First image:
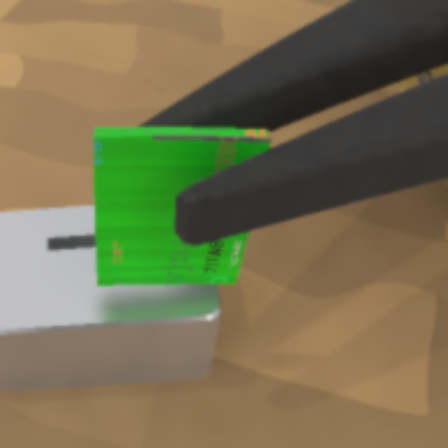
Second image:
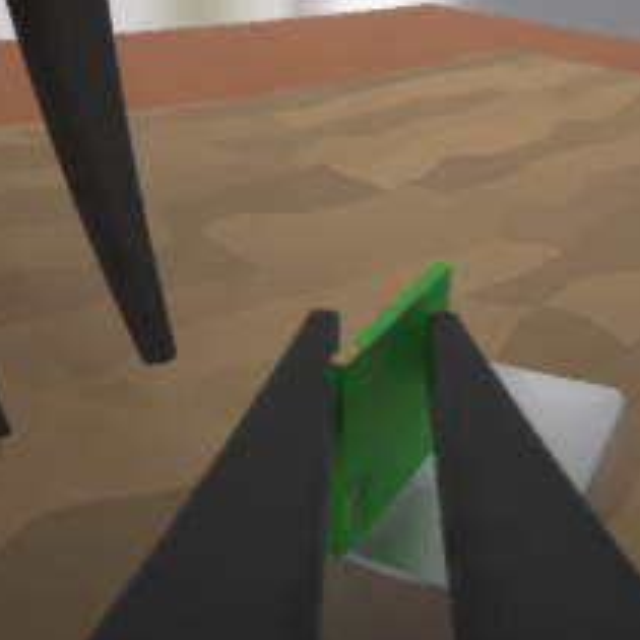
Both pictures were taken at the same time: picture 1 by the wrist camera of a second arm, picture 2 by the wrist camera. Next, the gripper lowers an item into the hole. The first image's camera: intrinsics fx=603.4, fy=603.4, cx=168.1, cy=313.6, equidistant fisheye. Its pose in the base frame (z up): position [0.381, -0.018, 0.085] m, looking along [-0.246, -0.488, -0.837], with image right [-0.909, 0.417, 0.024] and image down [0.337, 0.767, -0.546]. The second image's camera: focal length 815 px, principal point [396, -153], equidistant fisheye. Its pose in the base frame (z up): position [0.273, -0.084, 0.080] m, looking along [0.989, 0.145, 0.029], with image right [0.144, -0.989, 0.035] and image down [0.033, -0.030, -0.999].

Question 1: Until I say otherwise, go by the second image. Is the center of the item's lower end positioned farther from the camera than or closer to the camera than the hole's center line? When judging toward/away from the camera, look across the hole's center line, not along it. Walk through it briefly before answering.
The second image: lower end at [384, 499], hole at [498, 501]
The first image: lower end at [166, 280], hole at [113, 239]
Let g be the gap along the axis, d the offset away from the second image's camera, and s the offset to the right in the second image
s ≈ -14.5 mm
In the second image it looks -1.6 mm out along the axis: 0.72 g + 0.69 d + 0.06 s = -1.6
In the first image it looks 8.5 mm across the axis (right is positive): -0.94 d - 0.35 s = 8.5
Solving: g = 2.5 mm, d = -3.6 mm
=> closer
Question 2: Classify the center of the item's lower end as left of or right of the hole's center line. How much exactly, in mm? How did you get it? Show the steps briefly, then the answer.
Lower end at [384, 499], hole at [498, 501]
Gap along the axis ≈ 2.5 mm
Pushed straight in, it lands at [383, 512]
Its miss has a component of 113.3 px left
Scale that way ≈ 7.82 px/mm
Offset = 113.3 / 7.82 = 14.5 mm
=> 14.5 mm left
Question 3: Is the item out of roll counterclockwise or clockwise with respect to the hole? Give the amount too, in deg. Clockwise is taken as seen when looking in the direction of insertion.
1° clockwise
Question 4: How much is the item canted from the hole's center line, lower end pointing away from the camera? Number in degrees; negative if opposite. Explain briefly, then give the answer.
If it were straight, the item would be seen about 46° from end-on
It's seen about 42° from end-on
Its upper end leans 46 - 42 = 4° closer to the camera, so its lower end points farther from the camera
=> 4
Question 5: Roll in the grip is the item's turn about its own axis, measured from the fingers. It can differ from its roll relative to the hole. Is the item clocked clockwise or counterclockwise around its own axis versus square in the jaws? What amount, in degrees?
30° clockwise
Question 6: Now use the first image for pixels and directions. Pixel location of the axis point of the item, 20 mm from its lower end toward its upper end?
[176, 195]
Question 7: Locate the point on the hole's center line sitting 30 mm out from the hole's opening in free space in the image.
[105, 112]
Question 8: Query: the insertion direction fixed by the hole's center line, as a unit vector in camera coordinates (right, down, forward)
[-0.02, 0.55, 0.84]
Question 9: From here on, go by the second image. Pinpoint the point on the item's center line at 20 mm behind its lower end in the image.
[391, 389]
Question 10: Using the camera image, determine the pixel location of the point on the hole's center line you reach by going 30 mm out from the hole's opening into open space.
[520, 322]
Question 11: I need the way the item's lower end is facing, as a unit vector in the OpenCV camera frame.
[-0.05, 1.00, 0.04]
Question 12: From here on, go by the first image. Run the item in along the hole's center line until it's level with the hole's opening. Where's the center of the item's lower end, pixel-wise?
[166, 289]
